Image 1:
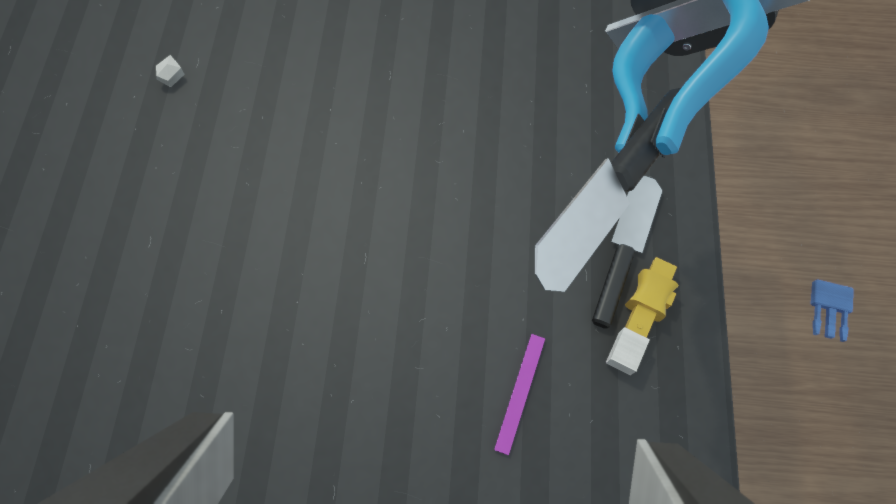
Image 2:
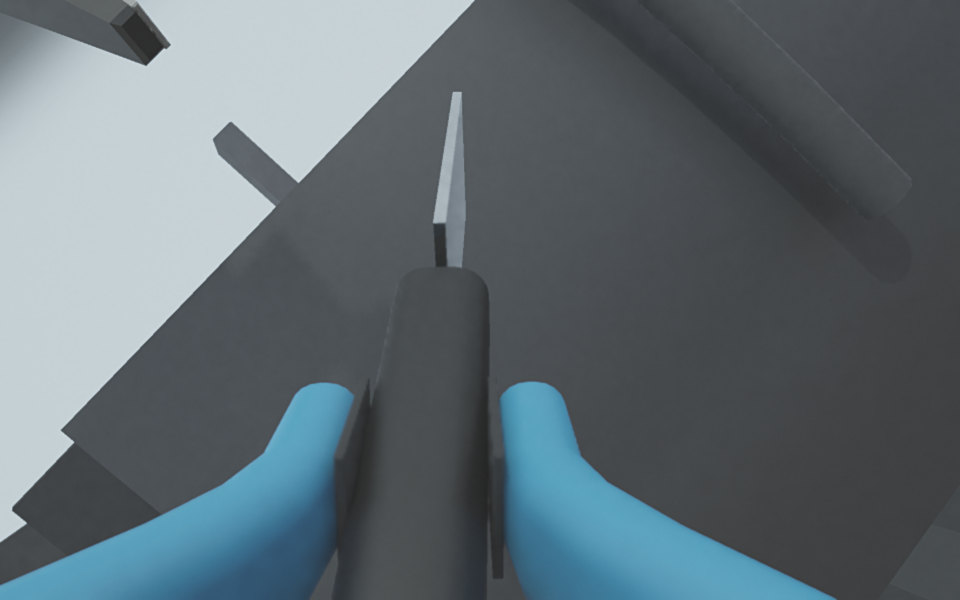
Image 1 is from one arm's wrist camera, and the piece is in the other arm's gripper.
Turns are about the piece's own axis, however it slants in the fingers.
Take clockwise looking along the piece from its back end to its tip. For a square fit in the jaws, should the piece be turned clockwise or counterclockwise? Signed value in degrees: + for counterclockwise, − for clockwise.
-1.6
